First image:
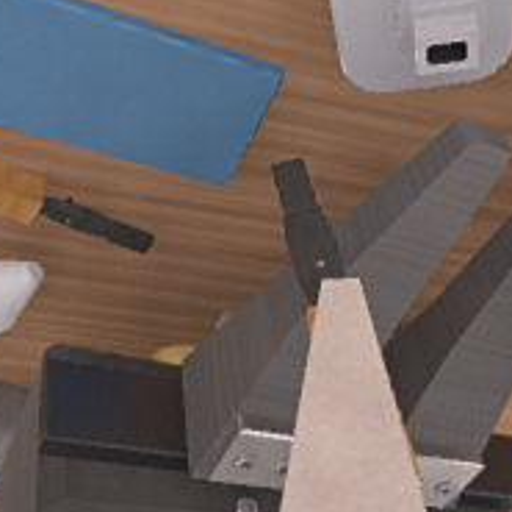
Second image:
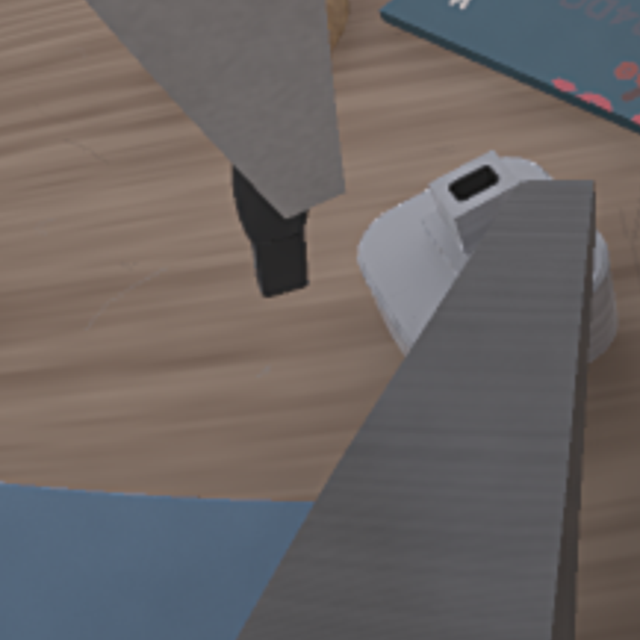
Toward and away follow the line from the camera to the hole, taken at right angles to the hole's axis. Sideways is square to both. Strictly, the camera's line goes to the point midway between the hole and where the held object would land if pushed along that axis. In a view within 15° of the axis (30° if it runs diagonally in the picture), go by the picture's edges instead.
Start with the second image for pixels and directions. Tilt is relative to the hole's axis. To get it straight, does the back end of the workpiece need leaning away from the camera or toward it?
Away from the camera

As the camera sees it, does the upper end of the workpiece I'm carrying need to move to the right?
No

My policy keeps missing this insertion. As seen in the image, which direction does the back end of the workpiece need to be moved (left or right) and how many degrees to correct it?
Left, 14.2 degrees

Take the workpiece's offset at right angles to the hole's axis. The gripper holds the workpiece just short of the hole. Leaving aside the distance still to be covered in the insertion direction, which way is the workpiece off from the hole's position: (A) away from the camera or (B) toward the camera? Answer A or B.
B

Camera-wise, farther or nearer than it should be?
Nearer

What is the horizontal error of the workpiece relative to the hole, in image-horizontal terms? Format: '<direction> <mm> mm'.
left 23.5 mm

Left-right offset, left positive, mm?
23.5 mm

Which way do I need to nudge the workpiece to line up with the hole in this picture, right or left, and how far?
Right, 23.5 mm
